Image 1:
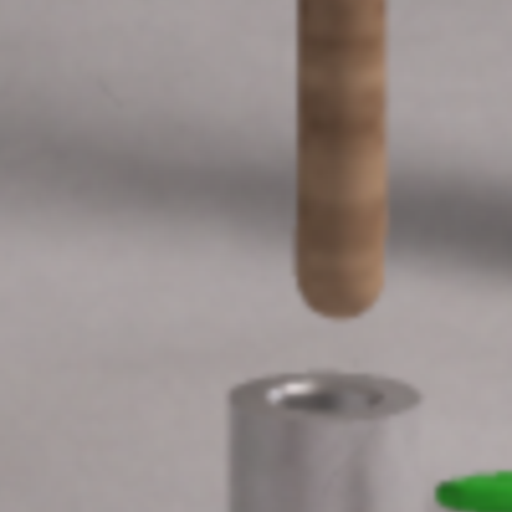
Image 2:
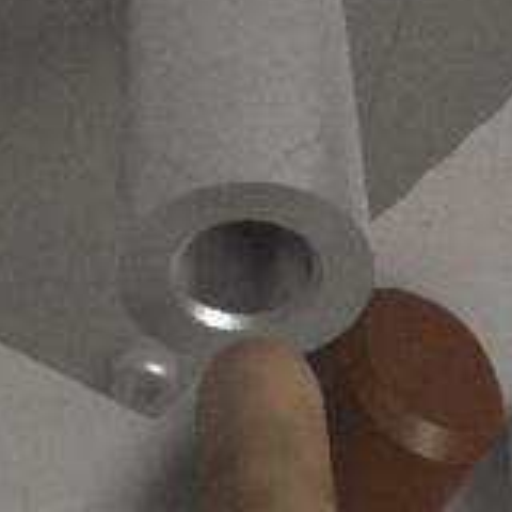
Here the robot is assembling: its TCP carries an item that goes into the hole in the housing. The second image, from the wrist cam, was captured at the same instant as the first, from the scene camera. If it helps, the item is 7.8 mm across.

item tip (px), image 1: (339, 317)
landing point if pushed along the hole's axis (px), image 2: (248, 258)
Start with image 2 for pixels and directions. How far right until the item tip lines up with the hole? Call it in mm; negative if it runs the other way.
-0.3
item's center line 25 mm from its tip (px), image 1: (341, 38)
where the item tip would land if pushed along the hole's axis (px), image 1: (339, 394)
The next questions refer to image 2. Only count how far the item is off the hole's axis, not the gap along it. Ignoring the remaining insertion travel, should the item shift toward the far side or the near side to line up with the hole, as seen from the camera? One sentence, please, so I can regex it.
It should shift toward the far side.
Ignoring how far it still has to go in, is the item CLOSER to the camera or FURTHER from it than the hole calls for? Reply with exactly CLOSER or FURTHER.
CLOSER
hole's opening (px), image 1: (324, 396)
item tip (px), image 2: (254, 352)
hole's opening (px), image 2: (245, 275)
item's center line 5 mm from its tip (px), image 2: (261, 427)
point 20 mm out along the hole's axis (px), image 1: (324, 172)
